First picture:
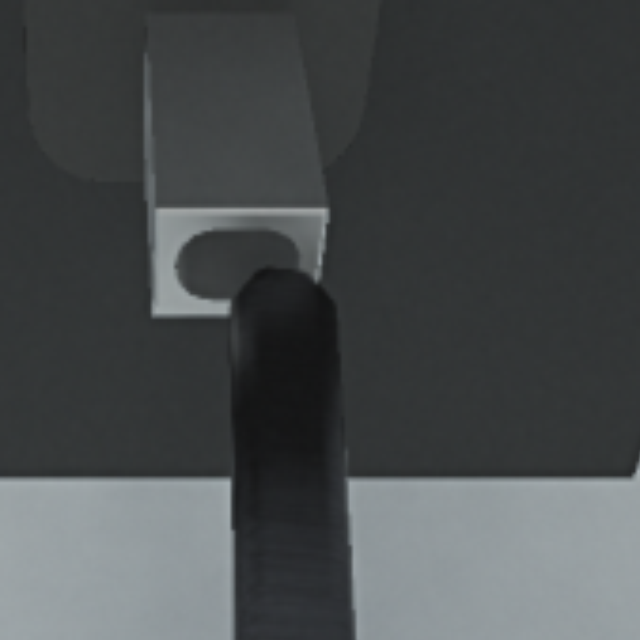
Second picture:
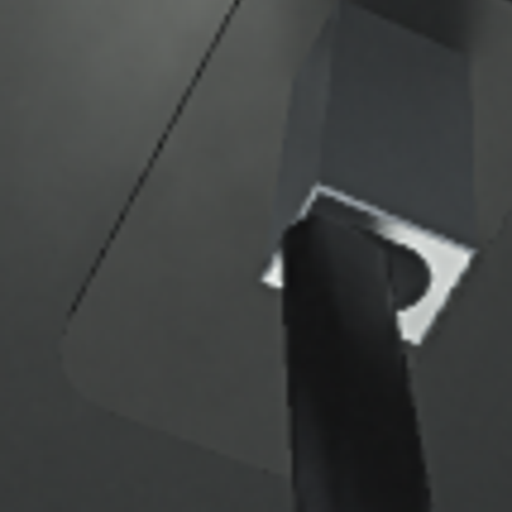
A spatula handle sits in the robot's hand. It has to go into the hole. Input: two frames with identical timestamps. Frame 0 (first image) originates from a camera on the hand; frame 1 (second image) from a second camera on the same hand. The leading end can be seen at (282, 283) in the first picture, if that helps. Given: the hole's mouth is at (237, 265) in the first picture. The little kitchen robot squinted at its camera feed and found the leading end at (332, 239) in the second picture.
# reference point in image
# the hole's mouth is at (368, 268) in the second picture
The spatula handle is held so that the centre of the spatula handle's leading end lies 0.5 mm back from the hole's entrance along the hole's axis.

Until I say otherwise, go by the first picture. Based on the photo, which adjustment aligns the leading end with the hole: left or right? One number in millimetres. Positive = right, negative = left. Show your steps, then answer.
Leading end at (282, 283), hole at (237, 265)
Gap along the axis ≈ 0.5 mm
Pushed straight in, it lands at (281, 280)
Its miss has a component of 42.0 px right
Scale that way ≈ 9.87 px/mm
Offset = 42.0 / 9.87 = 4.3 mm
=> -4.3
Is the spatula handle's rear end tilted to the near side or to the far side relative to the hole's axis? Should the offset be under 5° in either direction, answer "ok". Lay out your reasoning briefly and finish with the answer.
Leading end at (282, 283)
30 mm back along its center line: (290, 511)
If it were straight, that would be at (308, 473)
The difference has a component of 37.5 px to the far side
At about 8.33 px/mm, that's 37.5 / 8.33 = 4.5 mm
Its rear end leans asin(4.5 / 30) = 9° that way, so its leading end points to the near side
=> far side
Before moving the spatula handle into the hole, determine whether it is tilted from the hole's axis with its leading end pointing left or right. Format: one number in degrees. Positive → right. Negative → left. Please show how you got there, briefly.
Leading end at (282, 283)
30 mm back along its center line: (290, 511)
If it were straight, that would be at (308, 473)
The difference has a component of 22.2 px left
At about 11.0 px/mm, that's 22.2 / 11.0 = 2.0 mm
Its rear end leans asin(2.0 / 30) = 4° that way, so its leading end points right
=> 4
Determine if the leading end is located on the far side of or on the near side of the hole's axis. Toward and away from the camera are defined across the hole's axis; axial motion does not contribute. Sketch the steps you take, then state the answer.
The first picture: leading end at (282, 283), hole at (237, 265)
The second picture: leading end at (332, 239), hole at (368, 268)
Let g be the gap along the axis, d the offset away from the first picture's camera, and s the offset to the right in the first picture
s ≈ 4.3 mm
In the first picture it looks 2.4 mm out along the axis: 0.54 g + 0.84 d - 0.02 s = 2.4
In the second picture it looks -2.6 mm out along the axis: 0.55 g - 0.82 d - 0.17 s = -2.6
Solving: g = 0.5 mm, d = 2.6 mm
=> far side
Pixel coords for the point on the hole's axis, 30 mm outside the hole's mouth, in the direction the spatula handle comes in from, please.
(258, 455)
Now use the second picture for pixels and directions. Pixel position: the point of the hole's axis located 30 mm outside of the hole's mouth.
(355, 468)
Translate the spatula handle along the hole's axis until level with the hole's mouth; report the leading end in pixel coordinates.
(332, 236)
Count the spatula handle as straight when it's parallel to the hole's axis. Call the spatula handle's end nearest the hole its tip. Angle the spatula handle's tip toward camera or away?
toward
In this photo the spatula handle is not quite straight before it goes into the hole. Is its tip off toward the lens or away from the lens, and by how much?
Away from the lens, 8°
